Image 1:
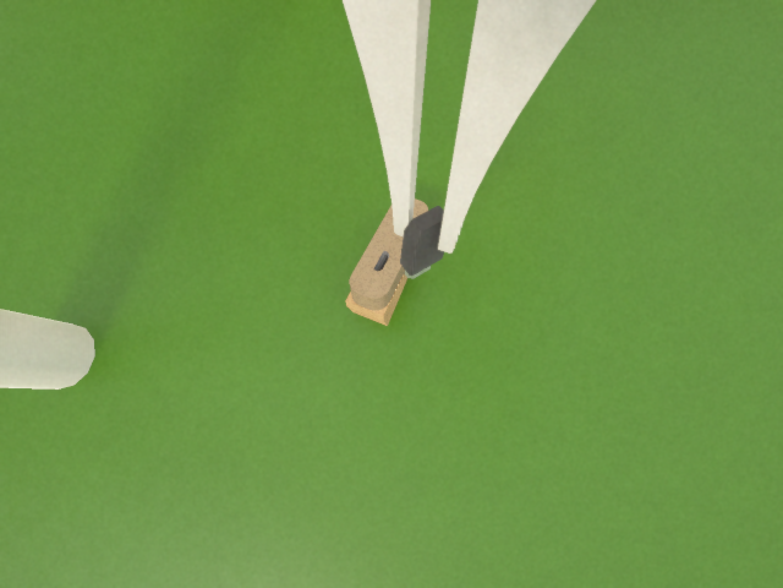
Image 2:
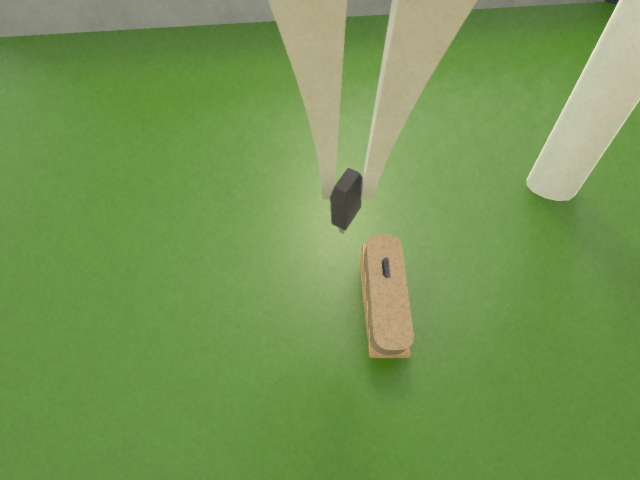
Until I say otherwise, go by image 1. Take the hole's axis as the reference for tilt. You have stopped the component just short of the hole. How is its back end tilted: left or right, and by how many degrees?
Right, 3°
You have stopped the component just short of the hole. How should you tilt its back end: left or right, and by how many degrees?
Left, 3°
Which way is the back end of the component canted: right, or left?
It's canted right.
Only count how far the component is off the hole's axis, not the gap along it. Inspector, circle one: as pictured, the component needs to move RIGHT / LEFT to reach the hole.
Left
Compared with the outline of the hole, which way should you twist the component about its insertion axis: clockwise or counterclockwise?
Twist it counterclockwise.
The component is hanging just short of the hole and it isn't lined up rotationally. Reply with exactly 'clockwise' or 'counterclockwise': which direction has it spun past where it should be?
clockwise
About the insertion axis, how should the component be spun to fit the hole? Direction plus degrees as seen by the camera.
CCW 32°
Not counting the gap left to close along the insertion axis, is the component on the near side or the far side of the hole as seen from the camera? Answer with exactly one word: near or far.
near
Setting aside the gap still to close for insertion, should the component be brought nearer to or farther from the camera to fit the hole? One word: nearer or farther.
farther
